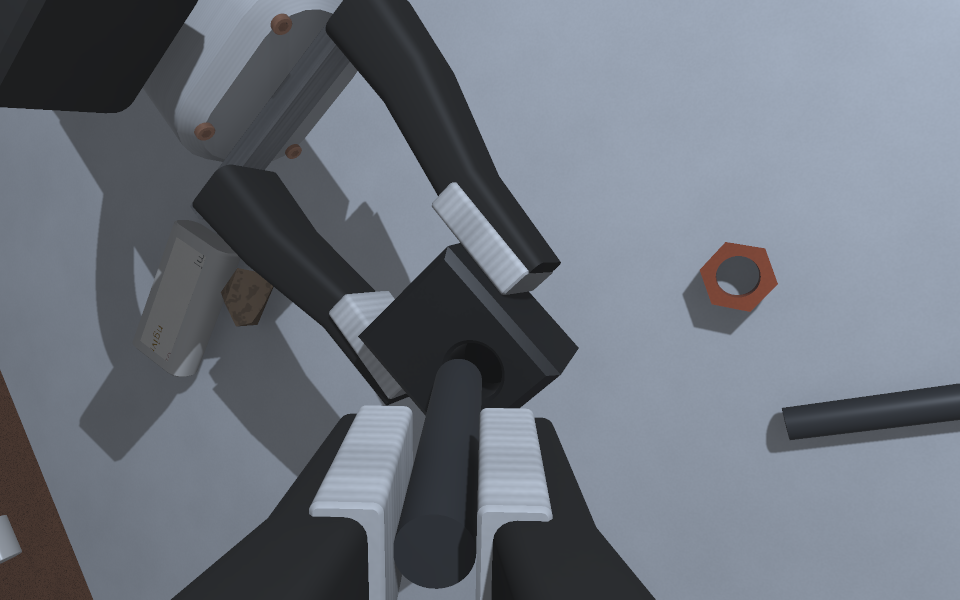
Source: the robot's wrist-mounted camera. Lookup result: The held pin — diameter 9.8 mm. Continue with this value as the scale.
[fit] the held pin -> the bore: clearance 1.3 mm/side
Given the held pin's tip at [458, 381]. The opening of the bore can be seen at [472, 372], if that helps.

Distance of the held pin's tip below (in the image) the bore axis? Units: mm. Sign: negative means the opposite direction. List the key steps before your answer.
Tip at [458, 381], bore at [472, 372]
Gap along the axis ≈ 2.5 mm
Pushed straight in, it lands at [462, 377]
Its miss has a component of 6.2 px down in the image
Scale that way ≈ 4.51 px/mm
Offset = 6.2 / 4.51 = 1.4 mm
Final answer: +1.4

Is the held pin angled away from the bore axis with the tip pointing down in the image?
No

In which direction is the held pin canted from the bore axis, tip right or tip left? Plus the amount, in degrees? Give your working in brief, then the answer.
Tip at [458, 381]
50 mm back along its center line: [440, 511]
If it were straight, that would be at [328, 492]
The difference has a component of 104.6 px right
At about 6.88 px/mm, that's 104.6 / 6.88 = 15.2 mm
Its back end leans asin(15.2 / 50) = 18° that way, so its tip points left
Final answer: Left, 18°
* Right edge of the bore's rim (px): [500, 375]
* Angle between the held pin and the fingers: 1°
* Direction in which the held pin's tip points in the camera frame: [0.01, -0.21, 0.98]
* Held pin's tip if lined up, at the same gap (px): [468, 375]
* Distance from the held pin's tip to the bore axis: 2.6 mm
